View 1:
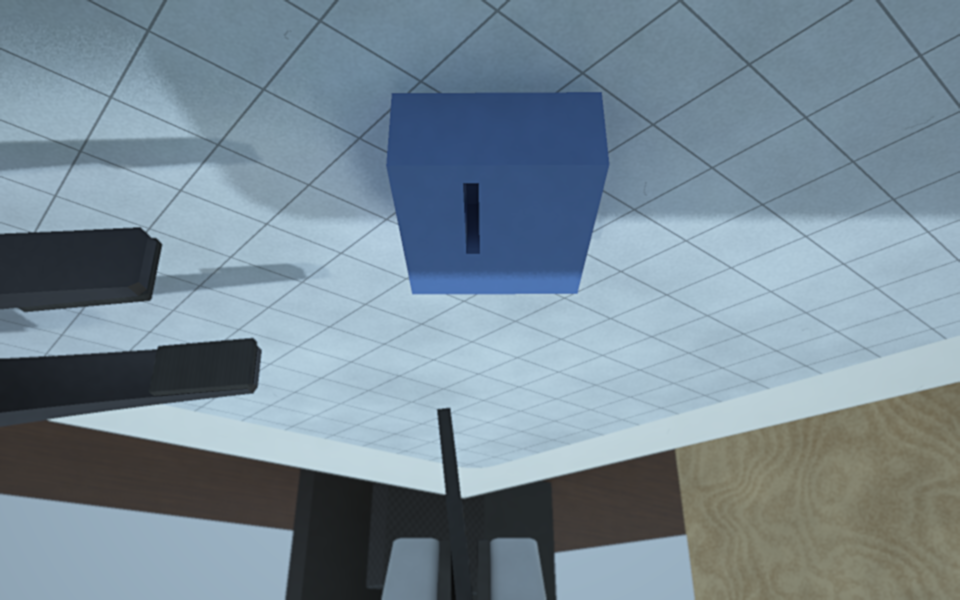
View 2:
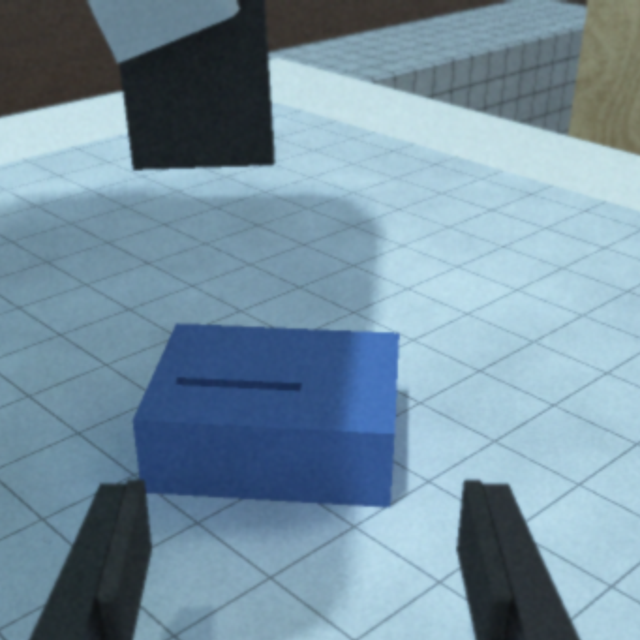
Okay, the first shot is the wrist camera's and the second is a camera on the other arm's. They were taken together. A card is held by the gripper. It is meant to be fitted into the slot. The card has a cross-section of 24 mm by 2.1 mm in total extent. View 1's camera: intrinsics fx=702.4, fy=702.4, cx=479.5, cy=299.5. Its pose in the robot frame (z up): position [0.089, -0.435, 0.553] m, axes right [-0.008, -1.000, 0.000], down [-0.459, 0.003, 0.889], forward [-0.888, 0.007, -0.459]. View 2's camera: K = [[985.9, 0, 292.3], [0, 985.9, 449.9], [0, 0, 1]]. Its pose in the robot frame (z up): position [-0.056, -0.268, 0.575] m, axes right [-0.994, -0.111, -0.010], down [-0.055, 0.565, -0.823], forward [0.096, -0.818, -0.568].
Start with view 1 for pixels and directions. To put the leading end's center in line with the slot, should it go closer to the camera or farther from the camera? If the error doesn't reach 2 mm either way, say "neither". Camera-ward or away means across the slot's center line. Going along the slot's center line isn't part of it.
farther
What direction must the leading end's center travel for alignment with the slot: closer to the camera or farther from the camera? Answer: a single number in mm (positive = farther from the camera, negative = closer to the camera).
3.2
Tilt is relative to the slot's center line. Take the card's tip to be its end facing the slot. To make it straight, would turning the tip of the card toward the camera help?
Yes
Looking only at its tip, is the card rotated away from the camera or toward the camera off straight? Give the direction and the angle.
Away from the camera, 4°
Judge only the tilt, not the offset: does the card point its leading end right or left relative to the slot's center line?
left
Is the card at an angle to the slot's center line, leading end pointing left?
yes
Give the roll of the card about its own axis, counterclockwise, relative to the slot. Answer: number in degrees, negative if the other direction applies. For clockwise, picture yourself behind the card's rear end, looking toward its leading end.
0
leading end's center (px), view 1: [447, 435]
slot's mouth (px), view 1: [472, 221]
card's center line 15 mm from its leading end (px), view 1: [457, 528]
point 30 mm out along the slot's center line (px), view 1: [471, 362]
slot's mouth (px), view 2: [237, 384]
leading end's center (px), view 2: [203, 167]
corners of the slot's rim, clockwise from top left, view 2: [177, 377], [301, 383], [300, 391], [174, 384]
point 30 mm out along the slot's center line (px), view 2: [231, 239]
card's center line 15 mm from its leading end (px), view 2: [194, 71]
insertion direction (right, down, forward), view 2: [0.01, 0.82, 0.57]
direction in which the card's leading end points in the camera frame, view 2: [0.06, 0.89, 0.45]
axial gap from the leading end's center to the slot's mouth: 44.1 mm
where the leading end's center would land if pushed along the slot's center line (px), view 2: [217, 393]
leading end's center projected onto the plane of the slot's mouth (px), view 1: [452, 211]
